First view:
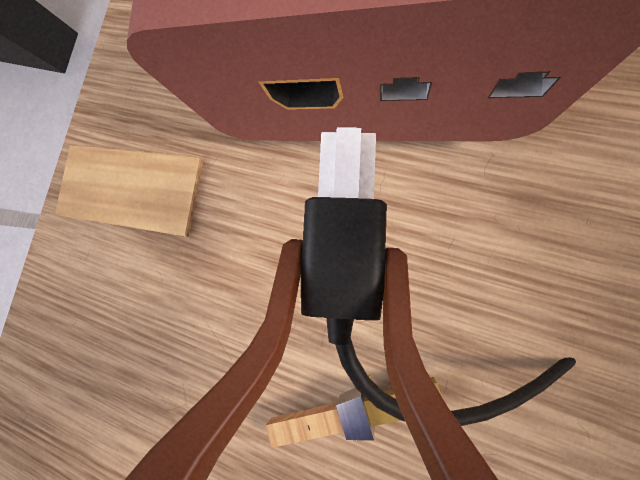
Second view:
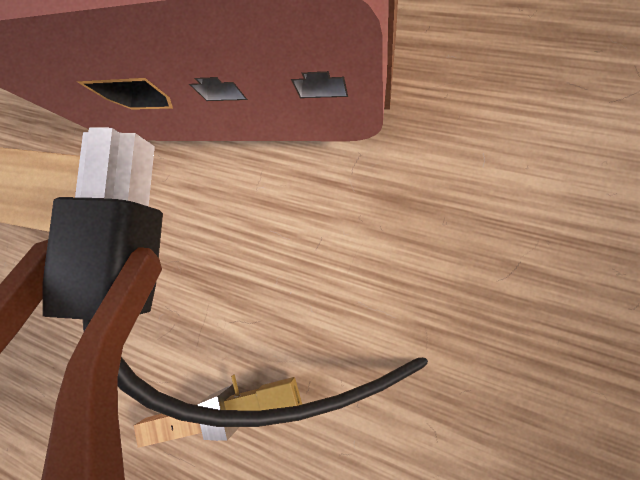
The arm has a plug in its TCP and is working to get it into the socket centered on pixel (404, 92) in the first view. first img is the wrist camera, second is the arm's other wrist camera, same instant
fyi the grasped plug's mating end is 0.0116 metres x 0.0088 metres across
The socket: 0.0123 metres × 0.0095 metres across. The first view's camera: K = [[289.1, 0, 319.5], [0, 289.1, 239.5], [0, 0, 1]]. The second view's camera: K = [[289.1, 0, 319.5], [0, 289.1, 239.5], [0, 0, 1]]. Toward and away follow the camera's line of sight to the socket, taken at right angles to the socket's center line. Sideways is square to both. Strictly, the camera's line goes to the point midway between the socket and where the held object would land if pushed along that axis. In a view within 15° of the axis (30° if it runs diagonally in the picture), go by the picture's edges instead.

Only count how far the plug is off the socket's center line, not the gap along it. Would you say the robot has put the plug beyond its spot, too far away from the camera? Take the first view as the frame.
No
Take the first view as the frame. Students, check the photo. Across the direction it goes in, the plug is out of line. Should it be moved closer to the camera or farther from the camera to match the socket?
Farther
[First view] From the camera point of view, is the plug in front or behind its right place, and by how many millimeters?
In front, 15.5 mm
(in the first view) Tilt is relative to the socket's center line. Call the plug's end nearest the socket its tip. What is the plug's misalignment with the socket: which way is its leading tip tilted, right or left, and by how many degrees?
Left, 3 degrees
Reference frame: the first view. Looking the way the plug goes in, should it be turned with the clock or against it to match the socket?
Against it
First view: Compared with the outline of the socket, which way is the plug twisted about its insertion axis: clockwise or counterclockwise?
It's twisted clockwise.
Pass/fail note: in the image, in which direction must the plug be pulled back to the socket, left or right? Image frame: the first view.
Right
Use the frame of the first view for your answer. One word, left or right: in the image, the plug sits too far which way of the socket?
left
